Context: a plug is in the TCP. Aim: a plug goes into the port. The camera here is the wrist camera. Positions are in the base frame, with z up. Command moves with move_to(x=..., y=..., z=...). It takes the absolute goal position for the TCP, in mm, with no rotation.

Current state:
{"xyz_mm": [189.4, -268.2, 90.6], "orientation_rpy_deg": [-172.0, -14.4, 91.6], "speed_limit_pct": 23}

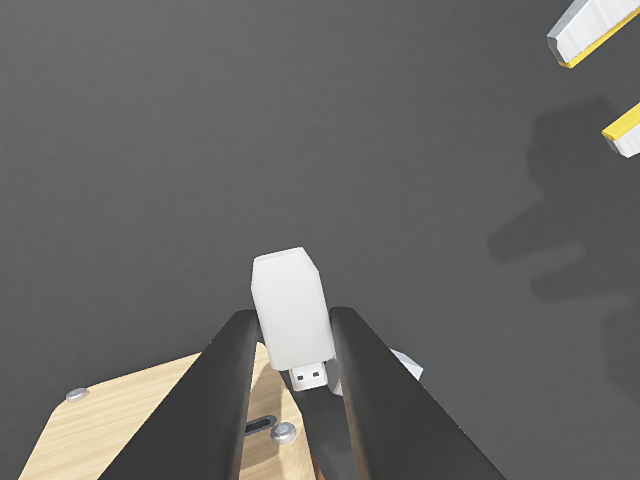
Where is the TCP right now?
[189.4, -268.2, 90.6]
